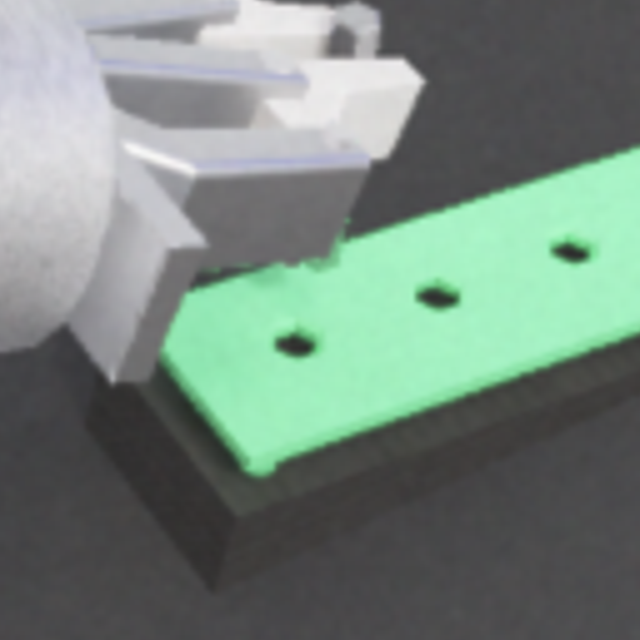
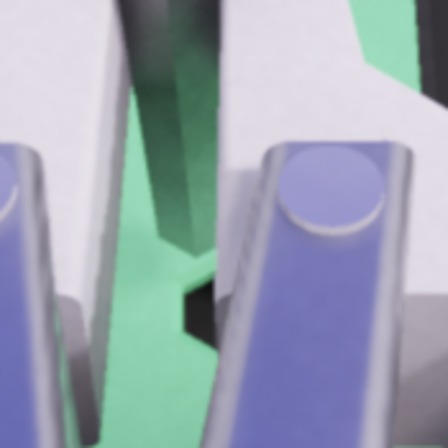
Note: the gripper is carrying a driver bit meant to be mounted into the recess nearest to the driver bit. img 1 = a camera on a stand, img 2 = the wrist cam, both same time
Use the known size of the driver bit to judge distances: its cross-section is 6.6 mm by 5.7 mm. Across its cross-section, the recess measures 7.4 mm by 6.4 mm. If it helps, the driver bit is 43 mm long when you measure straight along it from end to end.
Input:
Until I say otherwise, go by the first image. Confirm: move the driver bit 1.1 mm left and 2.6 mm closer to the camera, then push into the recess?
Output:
Yes. It's already straight, so go ahead.
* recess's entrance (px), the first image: (296, 338)
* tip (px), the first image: (317, 258)
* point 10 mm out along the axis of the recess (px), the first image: (304, 285)
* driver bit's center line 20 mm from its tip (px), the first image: (335, 148)
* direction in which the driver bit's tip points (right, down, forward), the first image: [-0.16, 0.76, 0.63]
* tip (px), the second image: (197, 218)
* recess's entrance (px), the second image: (220, 306)
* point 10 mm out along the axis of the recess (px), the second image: (216, 263)
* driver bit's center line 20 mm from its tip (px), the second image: (184, 99)
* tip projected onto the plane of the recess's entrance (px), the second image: (203, 277)
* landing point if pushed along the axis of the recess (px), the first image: (306, 326)
